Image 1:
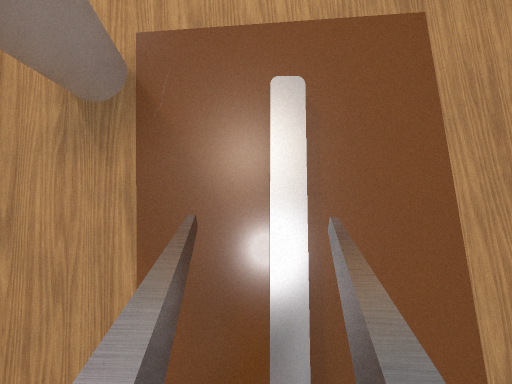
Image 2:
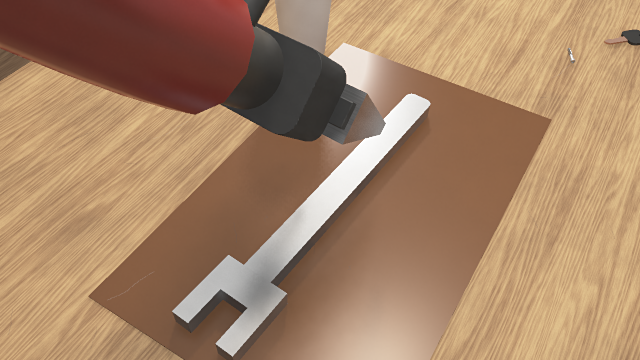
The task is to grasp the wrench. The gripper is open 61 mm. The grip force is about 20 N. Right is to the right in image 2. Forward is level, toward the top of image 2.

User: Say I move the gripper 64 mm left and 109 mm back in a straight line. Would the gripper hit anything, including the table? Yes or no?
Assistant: No
